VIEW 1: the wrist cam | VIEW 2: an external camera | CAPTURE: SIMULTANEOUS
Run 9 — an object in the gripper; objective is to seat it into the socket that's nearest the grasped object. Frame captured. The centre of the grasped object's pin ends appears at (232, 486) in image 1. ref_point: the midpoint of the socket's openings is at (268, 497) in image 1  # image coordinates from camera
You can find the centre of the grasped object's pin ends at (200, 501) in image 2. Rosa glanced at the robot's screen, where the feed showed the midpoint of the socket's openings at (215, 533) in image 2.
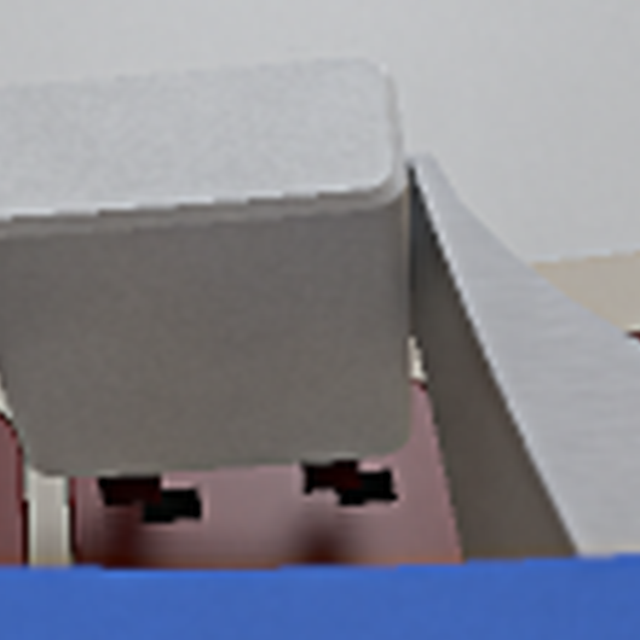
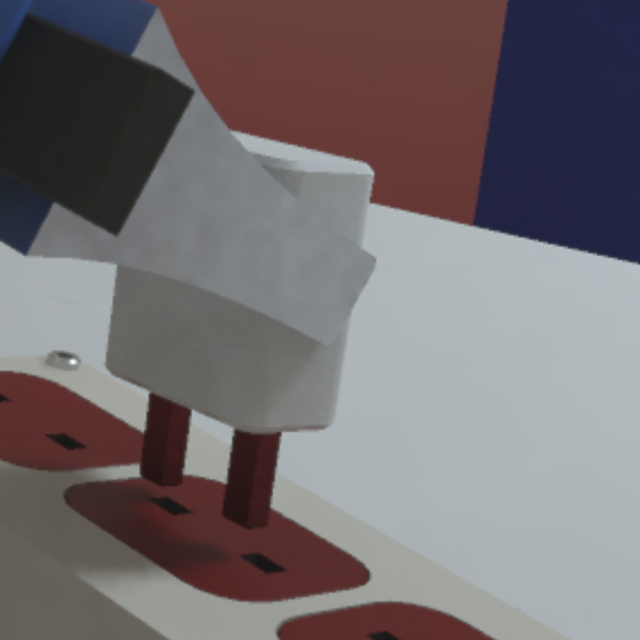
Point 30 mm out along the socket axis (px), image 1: (279, 330)
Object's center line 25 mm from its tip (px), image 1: (208, 349)
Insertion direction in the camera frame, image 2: [-0.19, 0.90, 0.40]
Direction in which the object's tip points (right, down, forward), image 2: [-0.12, 0.94, 0.32]
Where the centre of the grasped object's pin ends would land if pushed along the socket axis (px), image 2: (196, 523)
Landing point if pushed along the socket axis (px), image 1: (231, 503)
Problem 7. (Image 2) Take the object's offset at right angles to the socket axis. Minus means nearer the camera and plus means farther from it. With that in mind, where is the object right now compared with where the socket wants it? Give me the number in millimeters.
+2.6 mm
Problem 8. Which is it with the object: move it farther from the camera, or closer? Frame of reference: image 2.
Move it closer to the camera, 2.6 mm.
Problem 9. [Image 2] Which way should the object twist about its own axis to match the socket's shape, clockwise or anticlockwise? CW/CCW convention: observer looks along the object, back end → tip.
Anticlockwise
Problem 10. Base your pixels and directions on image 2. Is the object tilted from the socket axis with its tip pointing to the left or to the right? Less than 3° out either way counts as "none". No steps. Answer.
Right
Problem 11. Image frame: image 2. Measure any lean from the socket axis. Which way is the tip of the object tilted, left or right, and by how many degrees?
Right, 4.8 degrees
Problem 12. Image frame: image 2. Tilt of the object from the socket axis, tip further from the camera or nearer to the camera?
Nearer
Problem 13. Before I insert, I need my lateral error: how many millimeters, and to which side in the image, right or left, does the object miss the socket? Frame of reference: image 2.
3.3 mm, left
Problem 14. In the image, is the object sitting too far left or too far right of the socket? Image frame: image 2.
Left
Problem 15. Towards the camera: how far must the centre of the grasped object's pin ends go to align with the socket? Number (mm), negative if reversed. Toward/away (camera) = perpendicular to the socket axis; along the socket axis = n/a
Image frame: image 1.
-1.1
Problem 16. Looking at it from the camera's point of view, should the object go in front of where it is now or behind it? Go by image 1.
behind
